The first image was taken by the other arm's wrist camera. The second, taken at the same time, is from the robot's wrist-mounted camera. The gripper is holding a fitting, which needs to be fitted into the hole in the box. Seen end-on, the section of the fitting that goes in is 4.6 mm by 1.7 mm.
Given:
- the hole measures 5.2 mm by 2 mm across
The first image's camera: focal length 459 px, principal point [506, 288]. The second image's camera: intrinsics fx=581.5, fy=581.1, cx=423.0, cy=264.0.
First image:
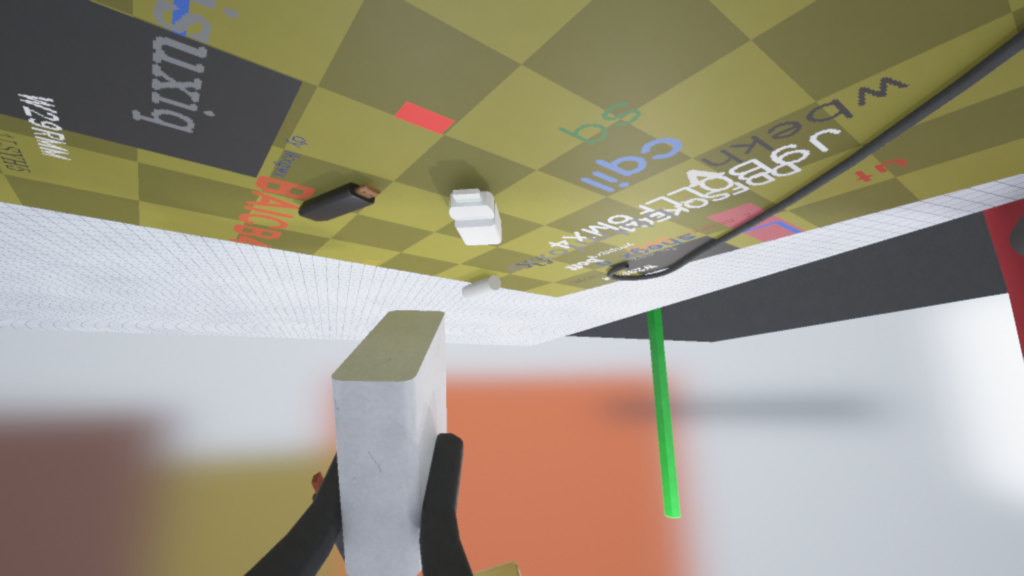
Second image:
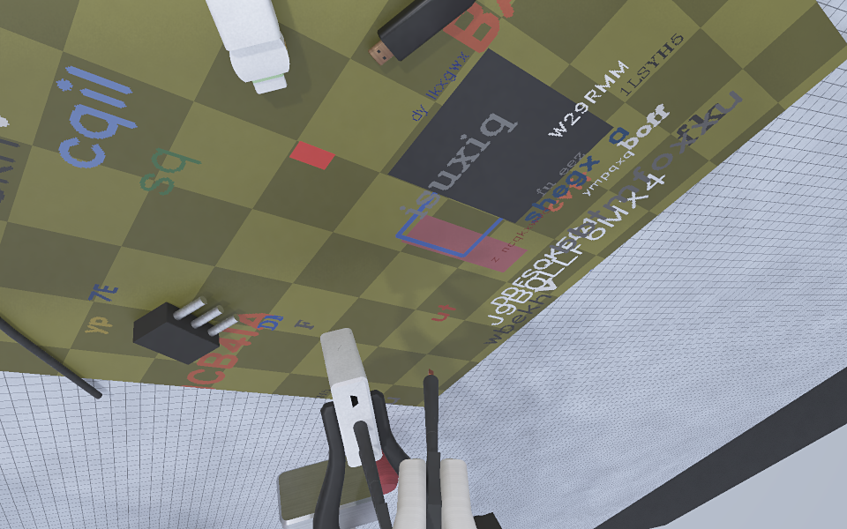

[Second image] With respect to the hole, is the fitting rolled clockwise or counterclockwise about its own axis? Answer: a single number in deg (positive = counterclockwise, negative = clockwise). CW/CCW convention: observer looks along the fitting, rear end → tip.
-12
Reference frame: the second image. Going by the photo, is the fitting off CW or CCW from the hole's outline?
It's off 12° CW.
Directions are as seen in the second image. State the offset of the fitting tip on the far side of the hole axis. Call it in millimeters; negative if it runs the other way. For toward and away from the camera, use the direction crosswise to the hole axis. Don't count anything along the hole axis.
-4.6
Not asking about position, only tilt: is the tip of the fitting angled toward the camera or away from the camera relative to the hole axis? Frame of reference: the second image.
away
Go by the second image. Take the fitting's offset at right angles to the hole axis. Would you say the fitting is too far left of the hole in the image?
No
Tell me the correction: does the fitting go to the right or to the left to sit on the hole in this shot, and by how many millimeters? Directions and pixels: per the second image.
To the left, 27.9 millimeters
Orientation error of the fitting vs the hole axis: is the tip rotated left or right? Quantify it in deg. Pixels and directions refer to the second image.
right, 14°
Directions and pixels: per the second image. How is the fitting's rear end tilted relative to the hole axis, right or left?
left
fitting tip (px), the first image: [315, 477]
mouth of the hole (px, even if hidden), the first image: [412, 472]
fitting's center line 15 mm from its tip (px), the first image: [335, 522]
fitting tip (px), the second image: [430, 374]
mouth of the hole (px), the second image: [354, 400]
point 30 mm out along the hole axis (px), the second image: [369, 458]
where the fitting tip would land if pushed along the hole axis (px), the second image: [424, 361]
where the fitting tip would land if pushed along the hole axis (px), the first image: [312, 449]
